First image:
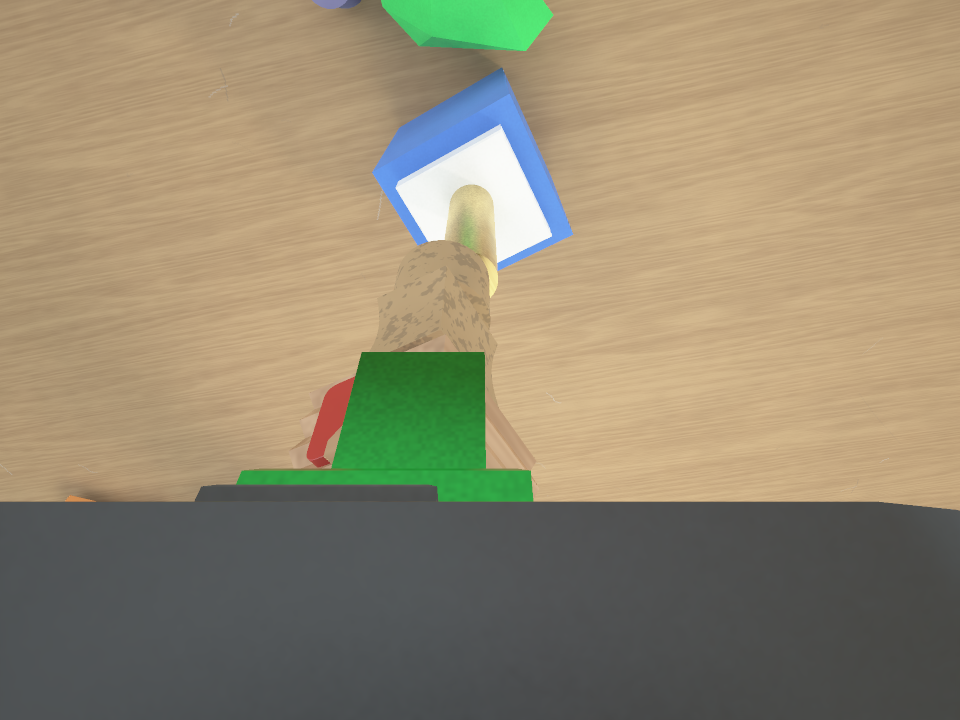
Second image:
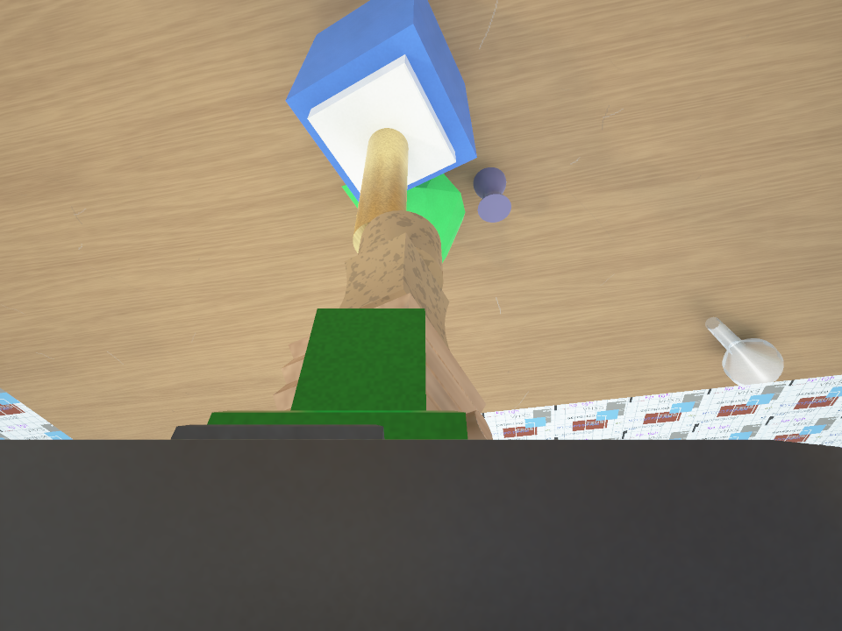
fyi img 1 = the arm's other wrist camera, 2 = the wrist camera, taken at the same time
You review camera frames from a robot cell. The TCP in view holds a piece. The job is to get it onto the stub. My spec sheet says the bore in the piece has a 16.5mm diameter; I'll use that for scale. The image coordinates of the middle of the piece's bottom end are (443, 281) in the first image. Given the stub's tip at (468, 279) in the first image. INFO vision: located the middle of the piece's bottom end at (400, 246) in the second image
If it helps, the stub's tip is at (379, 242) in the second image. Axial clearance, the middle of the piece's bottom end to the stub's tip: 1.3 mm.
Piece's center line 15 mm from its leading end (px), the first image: (440, 314)
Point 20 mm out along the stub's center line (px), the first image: (466, 317)
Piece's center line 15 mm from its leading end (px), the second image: (399, 275)
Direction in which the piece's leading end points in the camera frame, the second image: [0.00, -0.64, 0.77]
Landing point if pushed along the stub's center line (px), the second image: (400, 243)
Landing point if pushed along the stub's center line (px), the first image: (443, 278)
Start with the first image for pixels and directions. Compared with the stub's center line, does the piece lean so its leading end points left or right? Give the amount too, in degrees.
1° left
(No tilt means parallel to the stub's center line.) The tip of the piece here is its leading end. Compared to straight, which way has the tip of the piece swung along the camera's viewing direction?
Toward the camera
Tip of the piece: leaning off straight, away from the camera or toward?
Toward
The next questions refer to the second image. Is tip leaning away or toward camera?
away
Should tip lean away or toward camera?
toward
